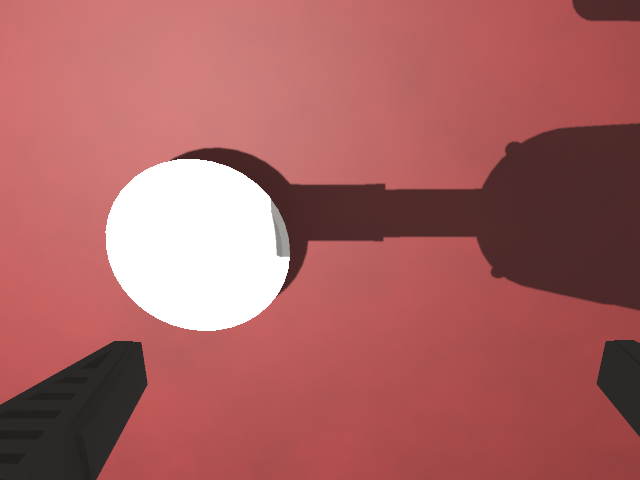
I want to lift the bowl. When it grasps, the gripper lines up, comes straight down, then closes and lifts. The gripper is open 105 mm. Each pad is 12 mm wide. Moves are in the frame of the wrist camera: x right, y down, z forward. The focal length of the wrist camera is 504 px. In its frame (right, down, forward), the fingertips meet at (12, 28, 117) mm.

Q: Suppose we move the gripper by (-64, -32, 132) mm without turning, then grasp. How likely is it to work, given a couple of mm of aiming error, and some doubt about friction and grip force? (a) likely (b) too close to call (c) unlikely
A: a
